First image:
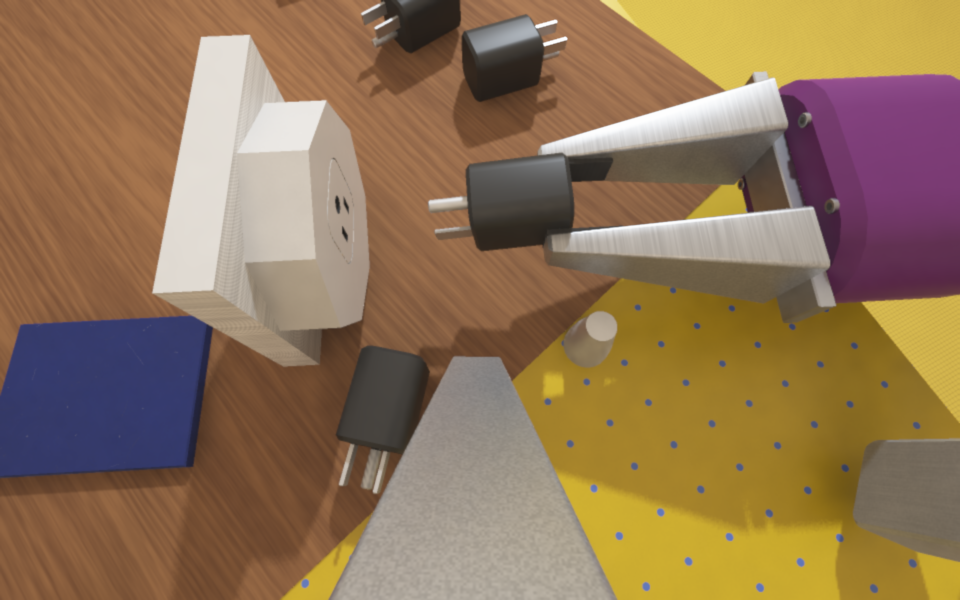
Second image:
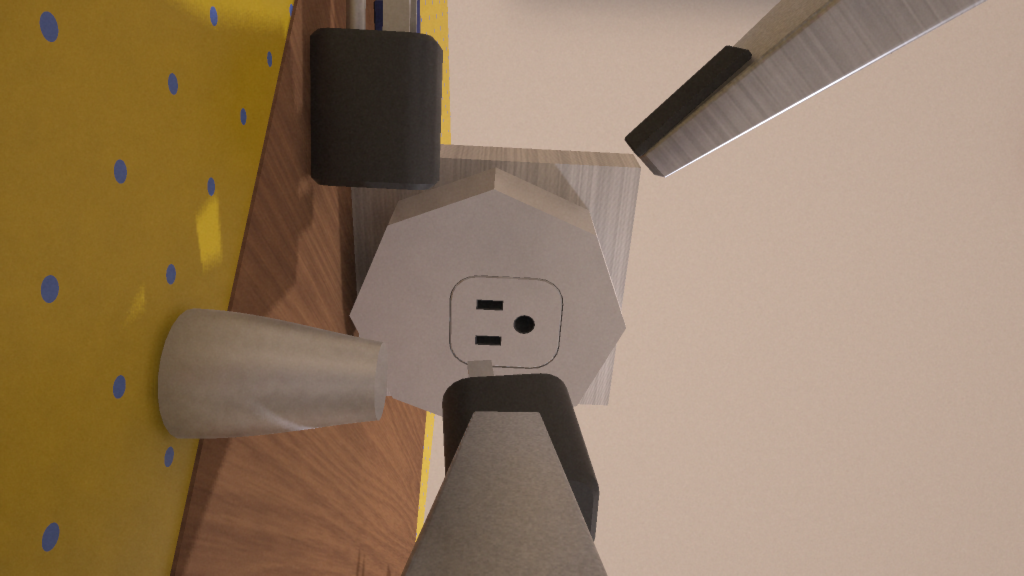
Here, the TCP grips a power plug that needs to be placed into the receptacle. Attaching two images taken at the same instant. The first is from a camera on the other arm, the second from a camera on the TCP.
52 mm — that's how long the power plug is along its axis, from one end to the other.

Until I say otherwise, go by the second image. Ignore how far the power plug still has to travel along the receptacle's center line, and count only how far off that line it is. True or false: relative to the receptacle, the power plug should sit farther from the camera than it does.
True
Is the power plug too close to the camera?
Yes.
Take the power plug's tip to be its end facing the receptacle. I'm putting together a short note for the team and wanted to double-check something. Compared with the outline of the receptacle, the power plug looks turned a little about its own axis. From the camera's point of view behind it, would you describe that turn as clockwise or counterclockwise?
Counterclockwise
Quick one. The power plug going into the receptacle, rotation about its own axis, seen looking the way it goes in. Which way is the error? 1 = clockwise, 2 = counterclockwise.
2
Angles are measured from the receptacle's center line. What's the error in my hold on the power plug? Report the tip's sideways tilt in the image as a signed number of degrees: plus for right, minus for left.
-7°
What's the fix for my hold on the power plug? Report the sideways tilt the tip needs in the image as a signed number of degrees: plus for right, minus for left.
7°
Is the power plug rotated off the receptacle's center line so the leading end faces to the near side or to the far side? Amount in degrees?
0 degrees
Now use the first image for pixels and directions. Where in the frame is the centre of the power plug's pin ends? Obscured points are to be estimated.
(432, 214)
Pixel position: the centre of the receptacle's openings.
(342, 212)
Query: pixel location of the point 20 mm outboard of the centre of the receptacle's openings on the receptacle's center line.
(395, 210)
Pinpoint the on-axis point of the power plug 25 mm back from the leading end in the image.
(497, 206)
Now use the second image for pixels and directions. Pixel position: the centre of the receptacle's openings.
(505, 323)
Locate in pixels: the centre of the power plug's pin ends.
(498, 381)
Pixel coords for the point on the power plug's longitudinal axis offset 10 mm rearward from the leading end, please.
(502, 403)
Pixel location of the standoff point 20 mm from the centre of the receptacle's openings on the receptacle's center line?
(504, 358)
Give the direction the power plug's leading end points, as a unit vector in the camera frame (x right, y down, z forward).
[-0.12, -0.45, 0.88]
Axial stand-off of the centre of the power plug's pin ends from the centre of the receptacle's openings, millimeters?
34 mm
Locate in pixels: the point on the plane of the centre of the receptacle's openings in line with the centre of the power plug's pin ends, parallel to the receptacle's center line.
(500, 319)
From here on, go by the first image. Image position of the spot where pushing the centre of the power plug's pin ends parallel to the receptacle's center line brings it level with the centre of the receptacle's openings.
(343, 218)
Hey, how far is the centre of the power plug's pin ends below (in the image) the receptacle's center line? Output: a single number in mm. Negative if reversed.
+2
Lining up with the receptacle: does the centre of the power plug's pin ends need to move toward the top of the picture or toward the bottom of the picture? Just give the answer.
Up
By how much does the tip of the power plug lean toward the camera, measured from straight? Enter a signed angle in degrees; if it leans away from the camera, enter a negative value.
-6°
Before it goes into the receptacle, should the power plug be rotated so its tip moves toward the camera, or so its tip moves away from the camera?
It should be rotated so its tip moves toward the camera.
